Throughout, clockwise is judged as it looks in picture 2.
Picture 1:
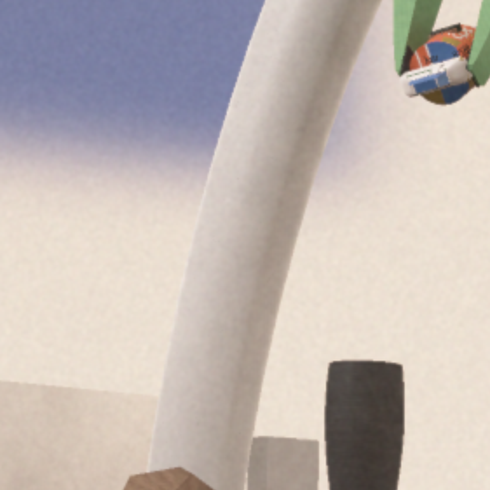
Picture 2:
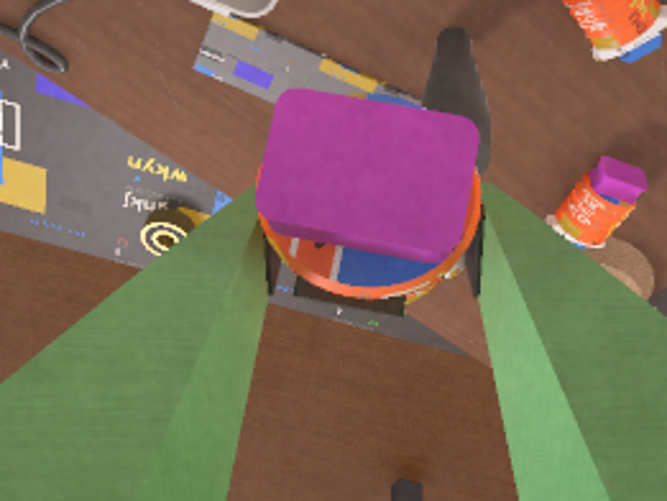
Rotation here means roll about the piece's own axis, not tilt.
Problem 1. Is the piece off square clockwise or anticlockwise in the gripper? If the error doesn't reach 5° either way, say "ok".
Clockwise
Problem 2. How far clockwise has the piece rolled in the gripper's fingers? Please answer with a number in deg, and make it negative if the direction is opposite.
11
